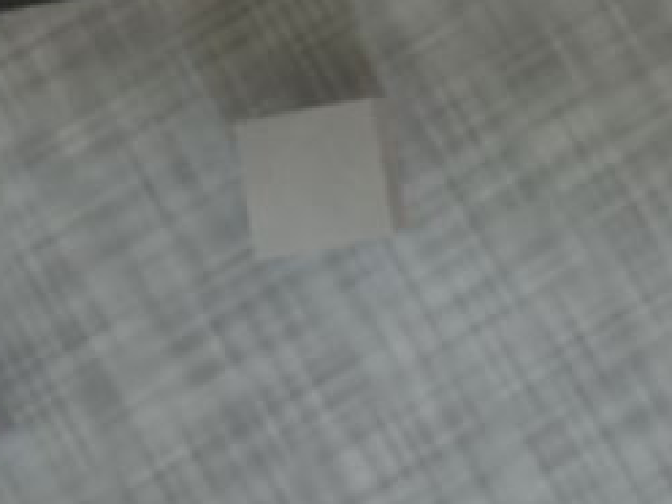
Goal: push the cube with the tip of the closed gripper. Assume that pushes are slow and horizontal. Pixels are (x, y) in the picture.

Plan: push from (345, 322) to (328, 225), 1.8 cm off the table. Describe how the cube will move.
It slides along with almost no turn.

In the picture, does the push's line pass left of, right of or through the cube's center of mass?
Through it

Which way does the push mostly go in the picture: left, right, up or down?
up
